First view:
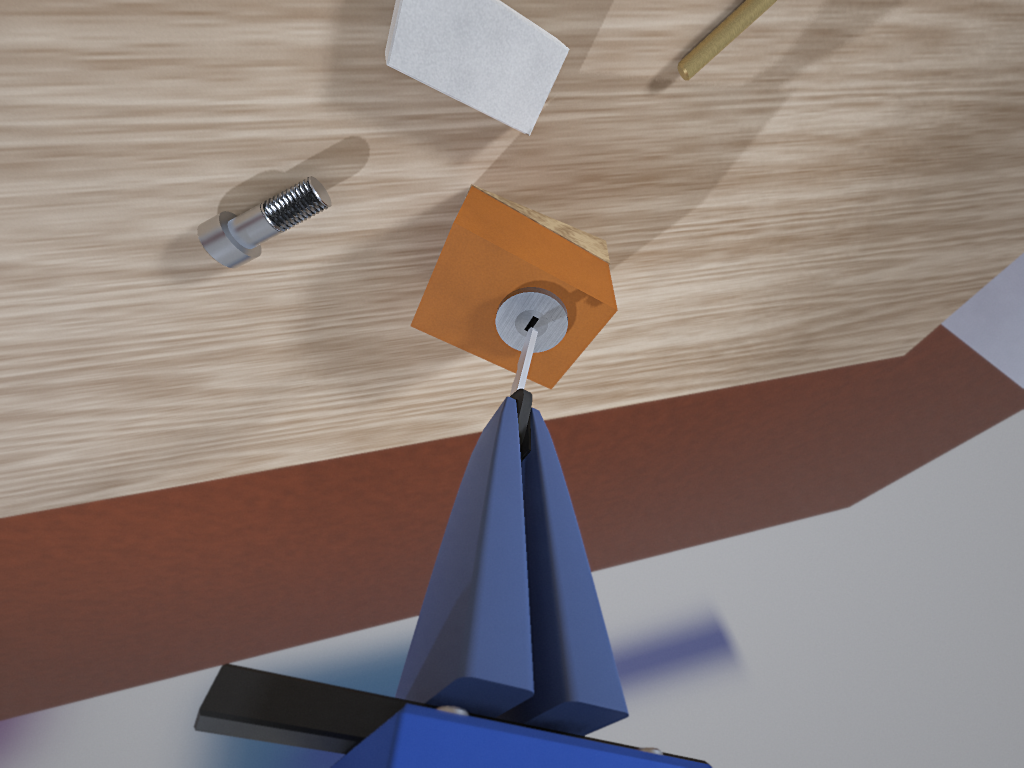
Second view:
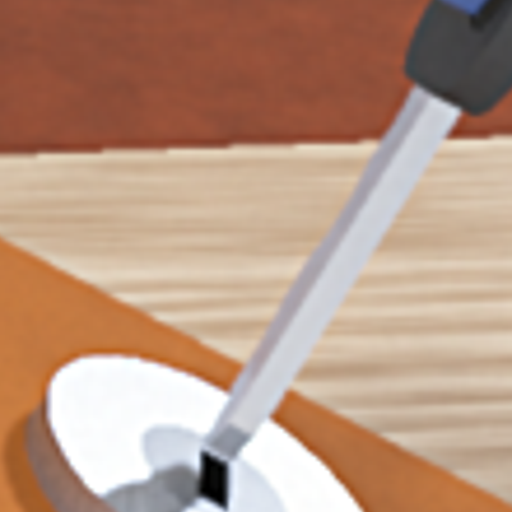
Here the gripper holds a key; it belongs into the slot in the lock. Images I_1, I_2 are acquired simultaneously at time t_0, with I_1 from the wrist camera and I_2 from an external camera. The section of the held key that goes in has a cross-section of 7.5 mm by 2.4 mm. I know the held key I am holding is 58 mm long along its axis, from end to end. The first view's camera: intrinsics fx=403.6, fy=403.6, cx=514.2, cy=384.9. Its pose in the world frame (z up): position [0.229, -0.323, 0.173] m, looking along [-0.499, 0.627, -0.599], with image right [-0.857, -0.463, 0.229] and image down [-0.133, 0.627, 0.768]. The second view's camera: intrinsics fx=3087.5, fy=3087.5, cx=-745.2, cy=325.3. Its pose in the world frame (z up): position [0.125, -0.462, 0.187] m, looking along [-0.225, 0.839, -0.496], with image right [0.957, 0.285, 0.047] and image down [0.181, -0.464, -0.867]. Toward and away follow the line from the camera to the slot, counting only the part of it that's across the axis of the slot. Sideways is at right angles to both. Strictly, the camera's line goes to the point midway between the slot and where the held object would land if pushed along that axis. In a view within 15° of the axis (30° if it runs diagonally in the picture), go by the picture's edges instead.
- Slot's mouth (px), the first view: (531, 324)
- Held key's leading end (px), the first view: (532, 329)
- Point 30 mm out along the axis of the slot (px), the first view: (527, 372)
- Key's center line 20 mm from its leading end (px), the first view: (522, 369)
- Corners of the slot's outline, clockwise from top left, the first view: (533, 315), (539, 318), (529, 332), (524, 329)
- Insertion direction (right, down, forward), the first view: [0.08, -0.68, 0.73]
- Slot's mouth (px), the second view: (214, 480)
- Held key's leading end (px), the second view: (216, 450)
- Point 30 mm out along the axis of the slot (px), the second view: (431, 189)
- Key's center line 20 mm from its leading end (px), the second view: (351, 234)
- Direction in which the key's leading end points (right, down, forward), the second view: [-0.44, 0.86, 0.26]
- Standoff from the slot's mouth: 2 mm
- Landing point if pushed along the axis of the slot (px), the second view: (203, 469)
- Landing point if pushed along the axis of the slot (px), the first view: (532, 326)

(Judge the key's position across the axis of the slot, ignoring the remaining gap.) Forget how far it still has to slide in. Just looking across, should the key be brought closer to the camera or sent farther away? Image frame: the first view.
closer

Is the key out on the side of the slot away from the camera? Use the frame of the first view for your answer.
Yes

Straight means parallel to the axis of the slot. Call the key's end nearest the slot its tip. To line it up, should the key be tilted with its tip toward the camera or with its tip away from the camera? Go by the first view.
Tilt it 15.9° with its tip away from the camera.

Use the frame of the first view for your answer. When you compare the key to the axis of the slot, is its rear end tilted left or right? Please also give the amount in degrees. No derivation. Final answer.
7.5 deg left

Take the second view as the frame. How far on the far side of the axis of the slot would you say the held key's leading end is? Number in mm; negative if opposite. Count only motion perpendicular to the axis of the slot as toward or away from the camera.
1

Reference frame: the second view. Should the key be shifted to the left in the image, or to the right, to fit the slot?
It should be shifted to the right.

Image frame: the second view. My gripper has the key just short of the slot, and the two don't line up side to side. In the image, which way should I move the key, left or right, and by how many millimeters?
Right, 1 mm
